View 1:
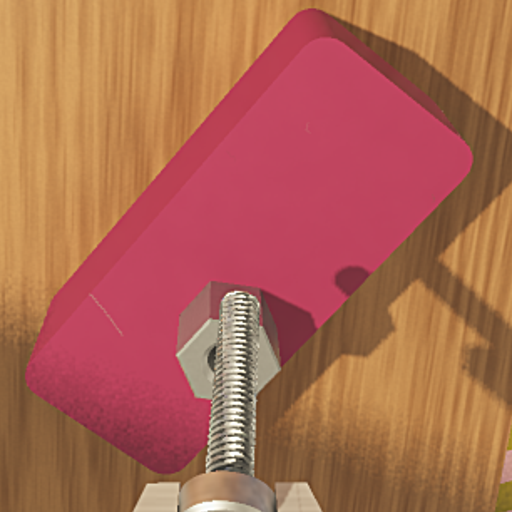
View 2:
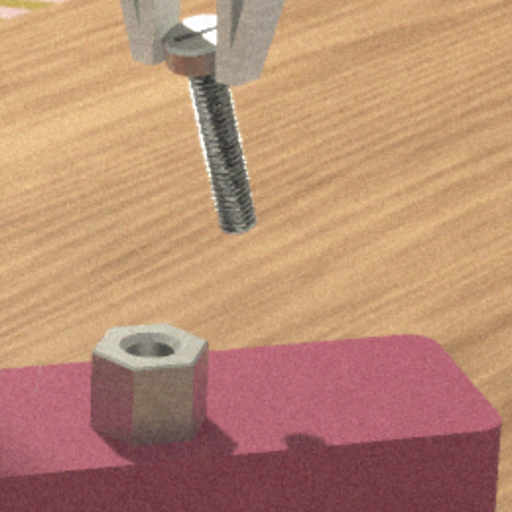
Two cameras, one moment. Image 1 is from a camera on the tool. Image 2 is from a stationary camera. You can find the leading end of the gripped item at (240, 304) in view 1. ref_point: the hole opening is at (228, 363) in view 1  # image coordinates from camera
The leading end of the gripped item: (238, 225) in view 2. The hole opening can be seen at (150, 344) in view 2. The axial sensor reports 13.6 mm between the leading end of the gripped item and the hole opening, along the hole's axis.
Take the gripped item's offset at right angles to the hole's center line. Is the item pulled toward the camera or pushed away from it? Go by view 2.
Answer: pushed
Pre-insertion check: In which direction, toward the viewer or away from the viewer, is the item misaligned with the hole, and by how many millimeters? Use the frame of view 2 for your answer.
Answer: Away from the viewer, 16 mm
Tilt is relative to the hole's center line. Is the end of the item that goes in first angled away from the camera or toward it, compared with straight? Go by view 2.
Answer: away
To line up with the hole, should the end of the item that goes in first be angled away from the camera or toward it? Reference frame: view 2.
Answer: toward
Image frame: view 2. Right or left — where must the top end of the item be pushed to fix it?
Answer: It must be pushed to the right.
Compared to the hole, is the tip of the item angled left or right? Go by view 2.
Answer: Right.
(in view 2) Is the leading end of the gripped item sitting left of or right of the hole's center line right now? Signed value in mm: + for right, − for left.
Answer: 13
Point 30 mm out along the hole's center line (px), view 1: (229, 501)
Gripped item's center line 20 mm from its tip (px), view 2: (215, 113)
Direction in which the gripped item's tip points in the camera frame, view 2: [0.17, 0.86, 0.49]
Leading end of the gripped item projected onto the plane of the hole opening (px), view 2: (235, 306)
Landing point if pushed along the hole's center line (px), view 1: (238, 258)
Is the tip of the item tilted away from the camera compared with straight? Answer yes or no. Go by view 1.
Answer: no
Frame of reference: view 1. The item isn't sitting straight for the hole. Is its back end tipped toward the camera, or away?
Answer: Away
